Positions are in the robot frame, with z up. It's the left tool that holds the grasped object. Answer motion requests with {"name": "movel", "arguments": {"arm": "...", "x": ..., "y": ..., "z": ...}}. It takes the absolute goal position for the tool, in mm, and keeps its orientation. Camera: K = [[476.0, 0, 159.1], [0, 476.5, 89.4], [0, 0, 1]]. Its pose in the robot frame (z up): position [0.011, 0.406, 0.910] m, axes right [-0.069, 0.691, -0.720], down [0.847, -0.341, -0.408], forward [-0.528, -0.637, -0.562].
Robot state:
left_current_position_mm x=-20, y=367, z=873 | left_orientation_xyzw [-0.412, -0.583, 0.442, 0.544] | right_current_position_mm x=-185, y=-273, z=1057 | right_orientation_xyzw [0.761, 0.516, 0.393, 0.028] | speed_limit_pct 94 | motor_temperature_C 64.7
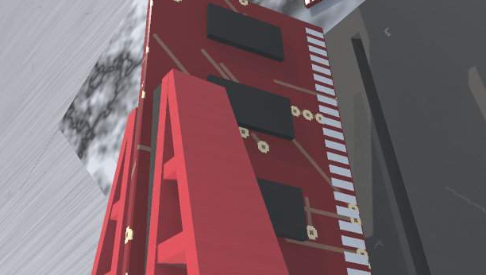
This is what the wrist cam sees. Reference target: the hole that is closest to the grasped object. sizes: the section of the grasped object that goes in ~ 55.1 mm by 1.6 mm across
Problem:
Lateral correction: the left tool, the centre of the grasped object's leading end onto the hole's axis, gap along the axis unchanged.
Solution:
{"name": "movel", "arguments": {"arm": "left", "x": -22, "y": 368, "z": 873}}
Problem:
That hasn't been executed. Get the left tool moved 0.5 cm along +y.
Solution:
{"name": "movel", "arguments": {"arm": "left", "x": -20, "y": 372, "z": 873}}
